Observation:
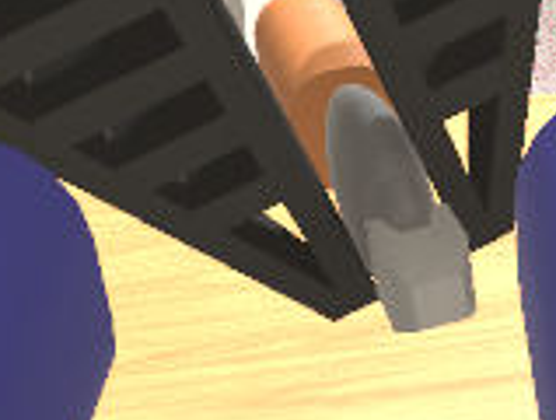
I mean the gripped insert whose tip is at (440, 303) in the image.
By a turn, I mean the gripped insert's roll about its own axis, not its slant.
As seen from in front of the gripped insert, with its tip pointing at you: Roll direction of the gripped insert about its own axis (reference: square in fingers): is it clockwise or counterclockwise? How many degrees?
clockwise, 15.8°
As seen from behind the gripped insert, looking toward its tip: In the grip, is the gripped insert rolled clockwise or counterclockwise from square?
counterclockwise
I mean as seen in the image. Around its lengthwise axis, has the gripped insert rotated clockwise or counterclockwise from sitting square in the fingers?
clockwise
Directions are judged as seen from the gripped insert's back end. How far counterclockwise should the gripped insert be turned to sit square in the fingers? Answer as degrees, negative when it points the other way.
-15.8
